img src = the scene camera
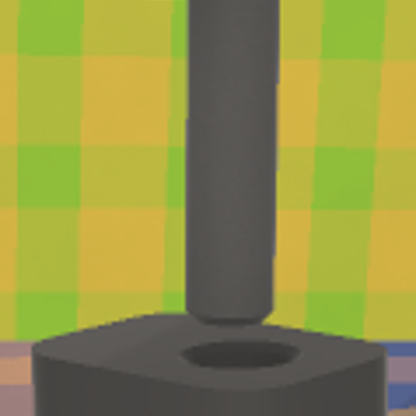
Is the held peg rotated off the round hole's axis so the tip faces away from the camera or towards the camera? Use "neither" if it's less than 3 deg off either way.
neither

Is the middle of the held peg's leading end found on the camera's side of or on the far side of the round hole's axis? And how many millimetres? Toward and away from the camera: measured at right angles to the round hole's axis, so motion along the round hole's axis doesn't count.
Hard to tell from this view: probably between 2.0 mm to the camera's side and 9.0 mm to the far side. A closer look or another angle would help.

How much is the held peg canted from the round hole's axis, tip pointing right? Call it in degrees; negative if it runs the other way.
-1.9

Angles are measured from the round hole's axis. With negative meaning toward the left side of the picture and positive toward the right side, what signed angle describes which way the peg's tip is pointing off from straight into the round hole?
-1.9°

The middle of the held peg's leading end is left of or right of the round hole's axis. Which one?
Left

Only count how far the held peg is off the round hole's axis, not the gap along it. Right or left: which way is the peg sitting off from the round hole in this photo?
left
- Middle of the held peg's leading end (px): (229, 319)
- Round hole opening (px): (240, 354)
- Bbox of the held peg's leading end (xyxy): [195, 313, 263, 326]
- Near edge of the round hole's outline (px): (240, 366)
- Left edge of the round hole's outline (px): (186, 355)
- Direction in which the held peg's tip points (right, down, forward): [-0.01, 0.95, 0.31]
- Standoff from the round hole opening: 5.2 mm
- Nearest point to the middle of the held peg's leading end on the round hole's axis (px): (239, 321)
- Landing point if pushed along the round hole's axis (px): (229, 352)
